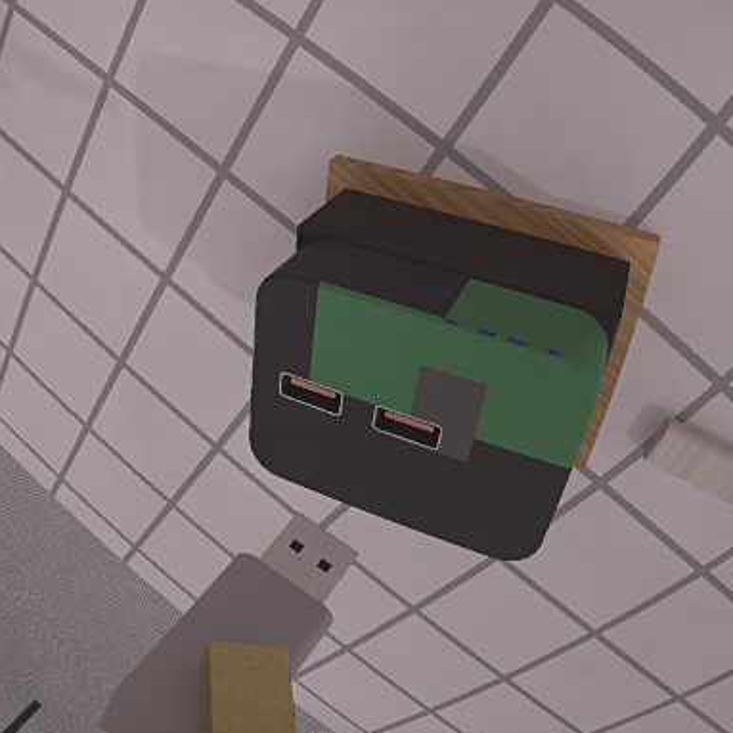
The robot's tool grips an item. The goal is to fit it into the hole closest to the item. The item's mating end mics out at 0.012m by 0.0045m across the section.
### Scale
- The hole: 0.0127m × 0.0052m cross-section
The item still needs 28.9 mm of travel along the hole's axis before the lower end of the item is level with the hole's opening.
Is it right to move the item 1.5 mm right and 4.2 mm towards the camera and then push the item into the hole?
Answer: Not yet. Tilt the item's tail end 2.7 deg right and 6.4 deg towards the camera, pivoting on its tip. Twist it 16.2 deg counterclockwise, as seen from its tail end. Then make that move, and guide it straight in.
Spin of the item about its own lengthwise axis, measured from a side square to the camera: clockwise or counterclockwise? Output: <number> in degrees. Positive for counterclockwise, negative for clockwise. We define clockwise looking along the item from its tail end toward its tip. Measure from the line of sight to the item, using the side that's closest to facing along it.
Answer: 1.9
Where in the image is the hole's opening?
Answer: [406, 427]
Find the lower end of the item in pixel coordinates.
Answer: [324, 537]
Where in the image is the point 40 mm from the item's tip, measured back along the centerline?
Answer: [170, 726]
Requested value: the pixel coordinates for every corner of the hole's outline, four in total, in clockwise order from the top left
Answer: [377, 406], [441, 427], [436, 449], [373, 427]
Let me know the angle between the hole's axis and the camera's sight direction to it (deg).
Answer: 40.9 deg
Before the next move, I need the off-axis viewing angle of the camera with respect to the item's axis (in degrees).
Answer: 57.6 deg
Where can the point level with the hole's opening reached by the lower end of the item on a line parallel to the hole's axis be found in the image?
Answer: [391, 437]
